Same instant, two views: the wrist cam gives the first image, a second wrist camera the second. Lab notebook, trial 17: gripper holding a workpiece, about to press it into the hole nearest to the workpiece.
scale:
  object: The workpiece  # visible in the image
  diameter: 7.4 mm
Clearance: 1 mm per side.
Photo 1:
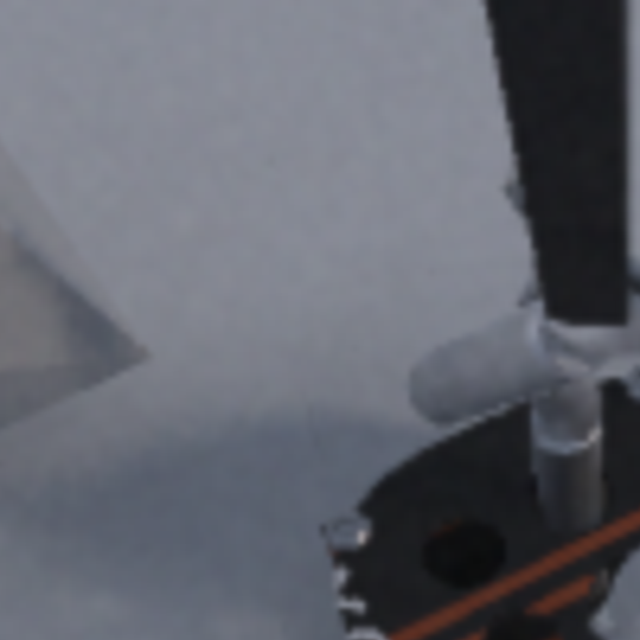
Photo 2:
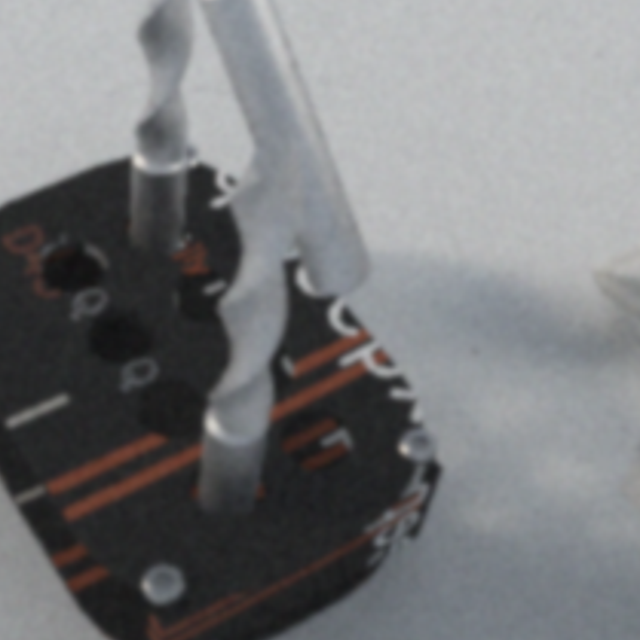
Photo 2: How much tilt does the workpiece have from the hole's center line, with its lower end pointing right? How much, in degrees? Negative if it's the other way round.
27
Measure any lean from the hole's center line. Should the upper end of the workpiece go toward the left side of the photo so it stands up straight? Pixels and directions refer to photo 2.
No
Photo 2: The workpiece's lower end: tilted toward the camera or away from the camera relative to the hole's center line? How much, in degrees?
toward, 17 degrees
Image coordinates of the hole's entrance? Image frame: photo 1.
(463, 549)
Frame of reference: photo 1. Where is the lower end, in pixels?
(442, 388)
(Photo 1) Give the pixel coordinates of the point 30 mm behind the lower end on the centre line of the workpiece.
(538, 347)
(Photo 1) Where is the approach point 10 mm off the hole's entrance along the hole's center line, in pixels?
(455, 508)
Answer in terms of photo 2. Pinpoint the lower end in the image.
(343, 280)
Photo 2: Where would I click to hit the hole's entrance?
(317, 438)
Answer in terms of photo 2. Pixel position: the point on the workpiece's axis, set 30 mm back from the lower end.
(255, 50)
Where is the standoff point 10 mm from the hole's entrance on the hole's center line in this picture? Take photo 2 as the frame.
(326, 398)
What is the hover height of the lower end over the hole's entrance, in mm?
35.2 mm
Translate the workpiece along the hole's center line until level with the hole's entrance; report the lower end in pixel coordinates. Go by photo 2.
(310, 439)
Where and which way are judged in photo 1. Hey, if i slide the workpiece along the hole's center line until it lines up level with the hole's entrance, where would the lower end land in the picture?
(472, 549)
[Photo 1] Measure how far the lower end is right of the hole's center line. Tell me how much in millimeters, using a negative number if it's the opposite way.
0.9
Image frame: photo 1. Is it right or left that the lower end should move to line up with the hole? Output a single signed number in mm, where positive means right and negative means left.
-0.9
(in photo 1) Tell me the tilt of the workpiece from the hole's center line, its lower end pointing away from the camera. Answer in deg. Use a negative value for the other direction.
27
